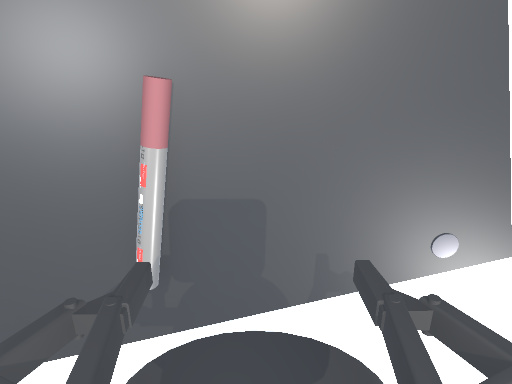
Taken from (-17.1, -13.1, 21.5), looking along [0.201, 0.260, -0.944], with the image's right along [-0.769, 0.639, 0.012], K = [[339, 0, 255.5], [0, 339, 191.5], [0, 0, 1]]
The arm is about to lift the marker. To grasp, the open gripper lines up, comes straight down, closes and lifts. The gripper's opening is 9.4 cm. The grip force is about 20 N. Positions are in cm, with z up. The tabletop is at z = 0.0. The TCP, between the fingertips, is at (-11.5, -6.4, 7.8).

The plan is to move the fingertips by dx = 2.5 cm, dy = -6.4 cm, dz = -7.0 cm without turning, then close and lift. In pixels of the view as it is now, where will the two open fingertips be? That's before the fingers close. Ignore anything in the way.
(81, 165) and (231, 164)

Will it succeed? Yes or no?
Yes
